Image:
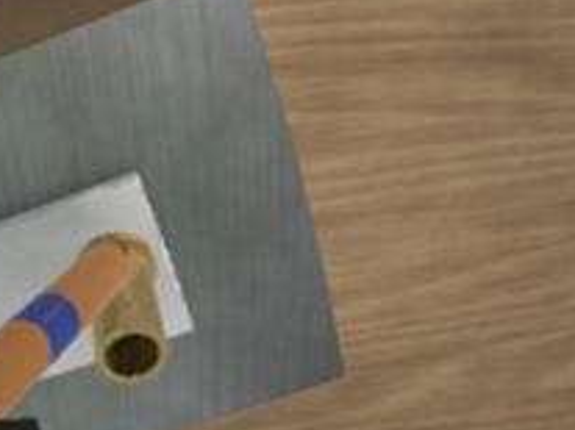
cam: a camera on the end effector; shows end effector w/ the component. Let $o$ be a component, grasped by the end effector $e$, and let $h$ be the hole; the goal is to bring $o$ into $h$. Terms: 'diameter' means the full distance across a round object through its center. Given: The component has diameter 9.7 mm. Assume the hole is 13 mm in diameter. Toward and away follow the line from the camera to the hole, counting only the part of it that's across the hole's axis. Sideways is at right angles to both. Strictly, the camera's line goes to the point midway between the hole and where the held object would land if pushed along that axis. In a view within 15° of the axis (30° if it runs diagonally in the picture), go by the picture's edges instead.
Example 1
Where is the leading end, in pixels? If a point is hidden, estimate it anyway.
(125, 249)
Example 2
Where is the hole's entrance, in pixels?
(132, 355)
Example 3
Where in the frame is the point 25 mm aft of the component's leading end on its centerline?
(87, 286)
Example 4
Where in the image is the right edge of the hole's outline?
(160, 349)
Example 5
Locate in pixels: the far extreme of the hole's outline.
(136, 376)
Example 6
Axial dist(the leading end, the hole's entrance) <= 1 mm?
Yes
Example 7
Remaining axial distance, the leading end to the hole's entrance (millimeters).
0 mm
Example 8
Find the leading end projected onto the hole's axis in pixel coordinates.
(132, 356)
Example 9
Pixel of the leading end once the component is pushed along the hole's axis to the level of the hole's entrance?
(124, 248)
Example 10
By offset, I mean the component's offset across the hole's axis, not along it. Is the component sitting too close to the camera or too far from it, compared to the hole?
Too close
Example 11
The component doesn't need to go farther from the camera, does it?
Yes, it does.
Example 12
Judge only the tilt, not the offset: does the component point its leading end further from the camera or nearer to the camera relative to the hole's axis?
Further
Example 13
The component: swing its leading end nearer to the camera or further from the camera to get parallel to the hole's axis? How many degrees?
23° nearer
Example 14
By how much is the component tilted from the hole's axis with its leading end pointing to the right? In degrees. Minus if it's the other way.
20
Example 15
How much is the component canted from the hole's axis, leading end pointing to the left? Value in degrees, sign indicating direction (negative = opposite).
-20
